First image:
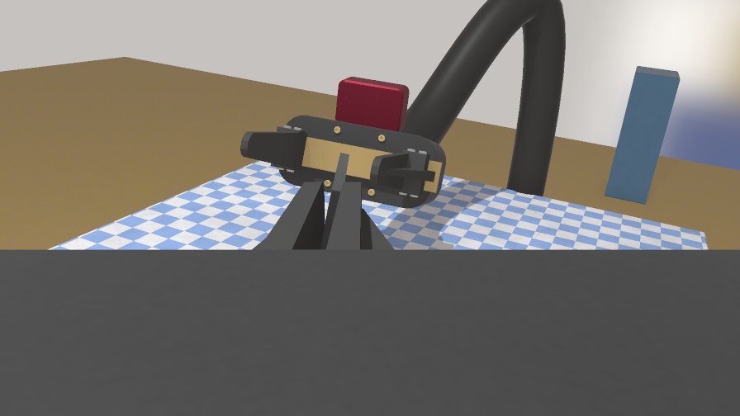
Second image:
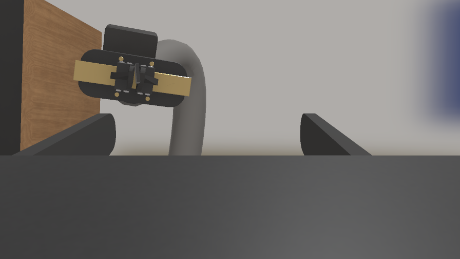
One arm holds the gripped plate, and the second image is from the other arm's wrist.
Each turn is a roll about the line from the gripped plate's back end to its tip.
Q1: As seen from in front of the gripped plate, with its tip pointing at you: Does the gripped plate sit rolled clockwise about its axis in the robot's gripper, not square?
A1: no
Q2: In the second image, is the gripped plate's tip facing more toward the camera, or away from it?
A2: toward
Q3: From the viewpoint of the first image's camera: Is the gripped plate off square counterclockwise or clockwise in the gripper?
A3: clockwise
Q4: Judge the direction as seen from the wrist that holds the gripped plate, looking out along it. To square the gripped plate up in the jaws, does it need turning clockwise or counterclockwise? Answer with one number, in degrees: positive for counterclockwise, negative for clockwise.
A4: 12
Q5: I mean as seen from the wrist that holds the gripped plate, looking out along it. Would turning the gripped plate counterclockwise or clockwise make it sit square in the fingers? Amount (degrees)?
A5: 12 degrees counterclockwise
